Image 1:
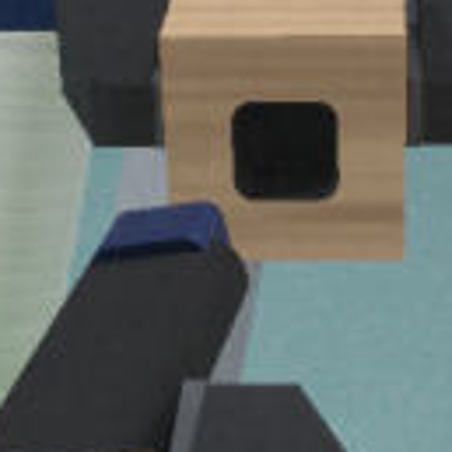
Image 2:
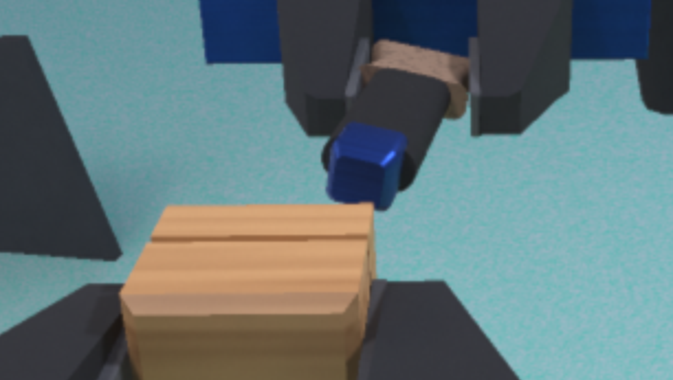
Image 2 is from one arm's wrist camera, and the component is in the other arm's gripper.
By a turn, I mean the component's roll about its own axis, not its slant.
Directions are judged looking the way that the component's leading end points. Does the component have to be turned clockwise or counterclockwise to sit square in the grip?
clockwise

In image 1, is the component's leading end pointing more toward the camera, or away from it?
away
